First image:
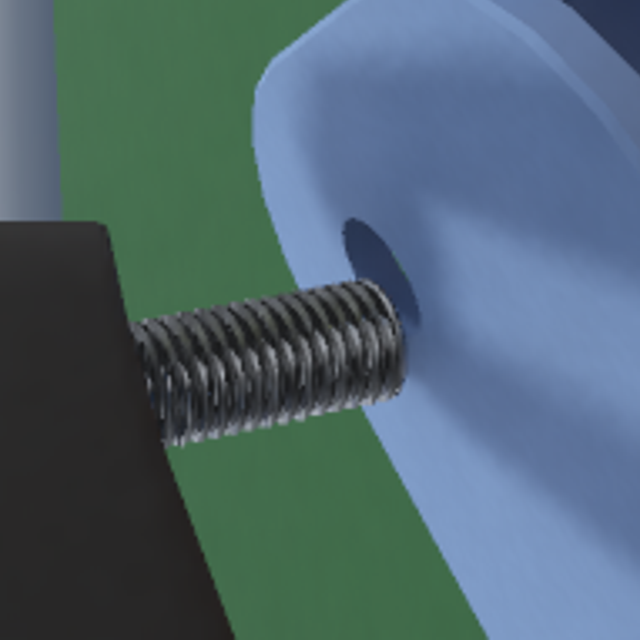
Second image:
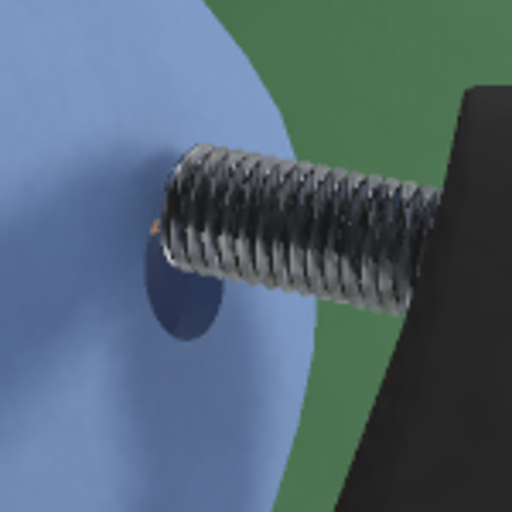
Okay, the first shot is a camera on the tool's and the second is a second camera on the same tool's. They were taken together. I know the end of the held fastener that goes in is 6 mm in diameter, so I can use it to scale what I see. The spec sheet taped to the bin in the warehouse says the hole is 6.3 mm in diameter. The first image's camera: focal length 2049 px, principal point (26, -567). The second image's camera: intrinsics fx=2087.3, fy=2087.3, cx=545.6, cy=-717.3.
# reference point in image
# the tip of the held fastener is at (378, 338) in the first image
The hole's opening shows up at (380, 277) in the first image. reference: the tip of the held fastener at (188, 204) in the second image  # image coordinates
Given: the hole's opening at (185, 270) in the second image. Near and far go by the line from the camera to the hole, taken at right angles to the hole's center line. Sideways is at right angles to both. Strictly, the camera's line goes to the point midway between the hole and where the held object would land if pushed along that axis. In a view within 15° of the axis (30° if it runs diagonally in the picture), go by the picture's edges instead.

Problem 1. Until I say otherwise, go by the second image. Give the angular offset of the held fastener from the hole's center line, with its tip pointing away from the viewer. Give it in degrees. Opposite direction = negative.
-7
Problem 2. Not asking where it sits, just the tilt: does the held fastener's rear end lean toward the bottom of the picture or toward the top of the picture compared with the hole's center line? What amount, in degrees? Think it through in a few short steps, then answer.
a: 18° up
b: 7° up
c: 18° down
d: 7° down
Tip at (188, 204)
10 mm back along its center line: (364, 240)
If it were straight, that would be at (351, 170)
The difference has a component of 70.4 px toward the bottom of the picture
At about 22.41 px/mm, that's 70.4 / 22.41 = 3.1 mm
Its rear end leans asin(3.1 / 10) = 18° that way, so its tip points toward the top of the picture
Final answer: c
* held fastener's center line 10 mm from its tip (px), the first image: (205, 372)
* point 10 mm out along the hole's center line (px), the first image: (220, 377)
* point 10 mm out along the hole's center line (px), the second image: (349, 239)
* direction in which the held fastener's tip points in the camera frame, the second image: [-0.92, 0.00, 0.39]
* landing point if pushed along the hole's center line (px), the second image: (171, 207)
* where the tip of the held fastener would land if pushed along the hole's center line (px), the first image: (394, 327)
